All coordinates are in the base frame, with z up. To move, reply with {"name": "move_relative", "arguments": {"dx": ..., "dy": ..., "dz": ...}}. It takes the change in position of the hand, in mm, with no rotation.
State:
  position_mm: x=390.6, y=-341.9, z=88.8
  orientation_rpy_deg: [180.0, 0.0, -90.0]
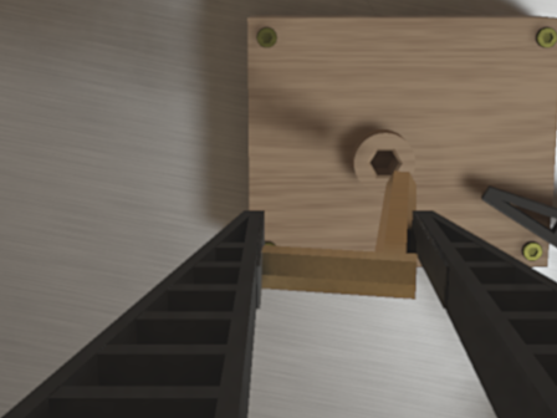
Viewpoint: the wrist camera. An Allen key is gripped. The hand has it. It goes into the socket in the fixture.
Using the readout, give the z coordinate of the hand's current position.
88.8
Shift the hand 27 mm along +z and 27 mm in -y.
{"name": "move_relative", "arguments": {"dx": 0.0, "dy": -27.0, "dz": 27.0}}
